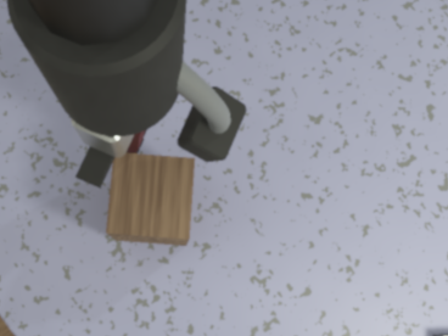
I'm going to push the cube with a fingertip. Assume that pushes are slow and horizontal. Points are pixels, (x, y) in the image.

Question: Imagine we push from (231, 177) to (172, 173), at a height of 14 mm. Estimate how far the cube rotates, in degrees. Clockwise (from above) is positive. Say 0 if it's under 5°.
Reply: -29
